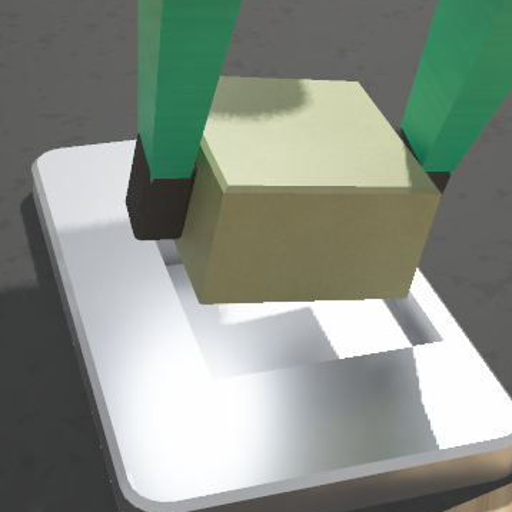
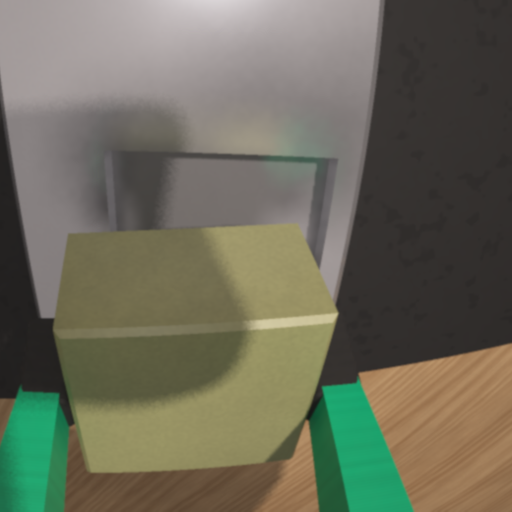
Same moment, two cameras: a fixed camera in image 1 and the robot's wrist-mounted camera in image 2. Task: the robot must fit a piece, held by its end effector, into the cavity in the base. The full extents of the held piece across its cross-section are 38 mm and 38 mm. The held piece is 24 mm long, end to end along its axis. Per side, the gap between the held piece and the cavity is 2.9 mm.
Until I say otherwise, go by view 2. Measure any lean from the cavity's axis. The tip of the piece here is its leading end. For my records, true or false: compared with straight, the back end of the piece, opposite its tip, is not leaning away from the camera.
False
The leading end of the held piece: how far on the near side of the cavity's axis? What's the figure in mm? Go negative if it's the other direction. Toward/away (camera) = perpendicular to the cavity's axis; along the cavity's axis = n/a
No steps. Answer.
-3.5
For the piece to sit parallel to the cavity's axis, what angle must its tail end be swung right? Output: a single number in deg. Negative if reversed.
-9
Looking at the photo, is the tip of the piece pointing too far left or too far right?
It's pointing too far left.
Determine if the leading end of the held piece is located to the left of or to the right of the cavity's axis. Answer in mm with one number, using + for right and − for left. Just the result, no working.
-5.8
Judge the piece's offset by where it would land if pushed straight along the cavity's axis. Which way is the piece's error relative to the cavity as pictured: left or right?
Left
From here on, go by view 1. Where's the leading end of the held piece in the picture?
(271,239)
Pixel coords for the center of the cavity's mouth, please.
(292,288)
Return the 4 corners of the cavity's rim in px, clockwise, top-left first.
(155,240), (357,212), (444,340), (212,380)
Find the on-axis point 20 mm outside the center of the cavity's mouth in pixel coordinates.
(298,200)
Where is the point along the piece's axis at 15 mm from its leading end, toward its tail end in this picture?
(289,170)
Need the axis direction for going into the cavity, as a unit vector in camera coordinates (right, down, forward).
[-0.03, 0.85, 0.53]
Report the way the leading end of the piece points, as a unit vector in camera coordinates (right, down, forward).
[-0.19, 0.83, 0.52]
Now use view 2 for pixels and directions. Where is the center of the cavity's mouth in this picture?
(217,252)
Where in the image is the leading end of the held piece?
(183,309)
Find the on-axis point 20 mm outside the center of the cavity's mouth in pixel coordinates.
(215,317)
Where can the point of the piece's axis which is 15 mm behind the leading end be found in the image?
(190,371)
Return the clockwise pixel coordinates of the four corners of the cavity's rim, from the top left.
(103,150), (338,158), (306,333), (117,324)
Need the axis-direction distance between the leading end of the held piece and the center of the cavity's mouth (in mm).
14.5
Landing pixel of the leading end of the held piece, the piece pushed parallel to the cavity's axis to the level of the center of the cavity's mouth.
(188,264)
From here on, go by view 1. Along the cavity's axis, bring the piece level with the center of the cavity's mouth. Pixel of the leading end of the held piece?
(268,302)
